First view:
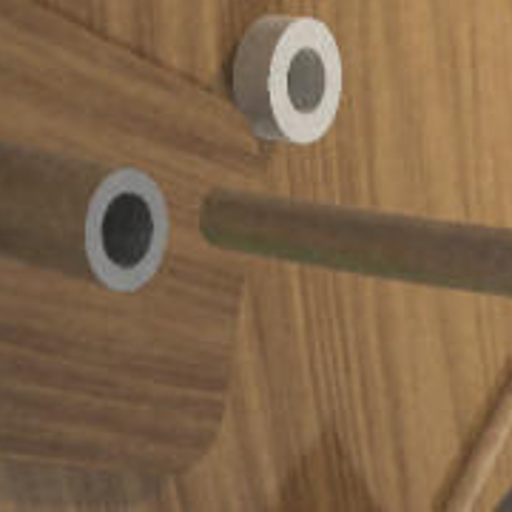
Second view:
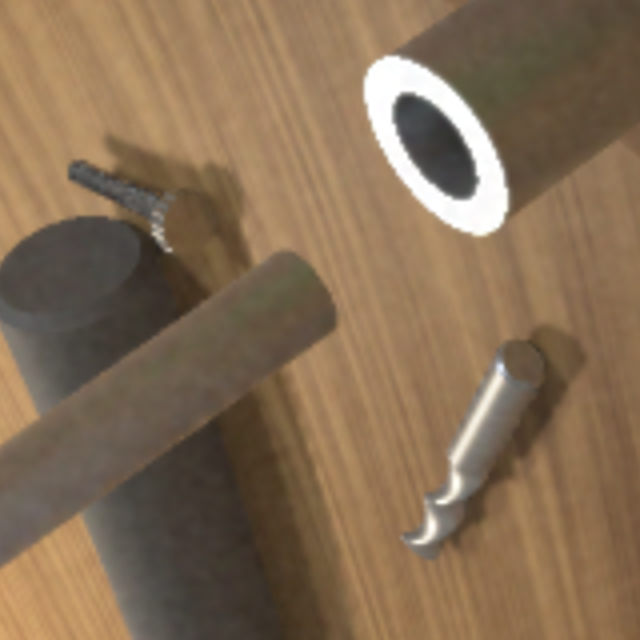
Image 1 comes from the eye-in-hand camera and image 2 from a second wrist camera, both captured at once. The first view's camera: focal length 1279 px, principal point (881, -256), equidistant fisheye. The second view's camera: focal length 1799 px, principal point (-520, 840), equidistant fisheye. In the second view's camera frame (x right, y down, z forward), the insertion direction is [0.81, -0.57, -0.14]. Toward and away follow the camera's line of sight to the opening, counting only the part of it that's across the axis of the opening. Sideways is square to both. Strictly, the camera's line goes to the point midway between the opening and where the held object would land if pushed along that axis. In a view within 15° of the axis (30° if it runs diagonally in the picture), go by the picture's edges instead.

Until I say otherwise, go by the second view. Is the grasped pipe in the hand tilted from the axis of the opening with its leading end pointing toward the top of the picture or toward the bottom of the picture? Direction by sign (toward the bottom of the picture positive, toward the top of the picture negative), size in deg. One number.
0.0
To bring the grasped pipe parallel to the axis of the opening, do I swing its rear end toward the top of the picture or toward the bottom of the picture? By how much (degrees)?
0.0°
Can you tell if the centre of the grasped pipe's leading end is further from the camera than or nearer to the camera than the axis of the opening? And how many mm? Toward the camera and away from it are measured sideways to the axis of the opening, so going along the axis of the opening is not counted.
Further, 2.2 mm
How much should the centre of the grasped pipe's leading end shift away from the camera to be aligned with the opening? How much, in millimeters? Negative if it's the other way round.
-2.2
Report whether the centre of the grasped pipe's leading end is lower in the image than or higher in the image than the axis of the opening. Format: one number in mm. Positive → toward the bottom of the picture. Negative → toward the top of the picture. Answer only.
3.0
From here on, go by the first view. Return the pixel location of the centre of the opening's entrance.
(127, 230)
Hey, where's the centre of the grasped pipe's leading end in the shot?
(218, 217)
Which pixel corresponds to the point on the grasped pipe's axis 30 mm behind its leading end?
(464, 257)
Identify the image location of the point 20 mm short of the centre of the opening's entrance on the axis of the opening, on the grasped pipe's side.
(266, 259)
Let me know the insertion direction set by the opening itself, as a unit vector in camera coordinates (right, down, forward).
[-0.98, 0.03, 0.17]
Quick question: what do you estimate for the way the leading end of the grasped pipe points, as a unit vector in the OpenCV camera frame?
[-0.98, 0.03, 0.17]
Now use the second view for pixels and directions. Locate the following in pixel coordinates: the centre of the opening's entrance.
(434, 146)
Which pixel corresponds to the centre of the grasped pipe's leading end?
(306, 290)
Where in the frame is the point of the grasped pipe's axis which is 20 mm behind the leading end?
(81, 449)
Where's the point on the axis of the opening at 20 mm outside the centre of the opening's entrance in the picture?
(224, 293)
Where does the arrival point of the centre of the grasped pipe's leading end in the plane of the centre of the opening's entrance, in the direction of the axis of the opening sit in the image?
(447, 190)
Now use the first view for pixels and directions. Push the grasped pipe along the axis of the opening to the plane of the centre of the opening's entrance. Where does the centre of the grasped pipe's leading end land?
(124, 197)
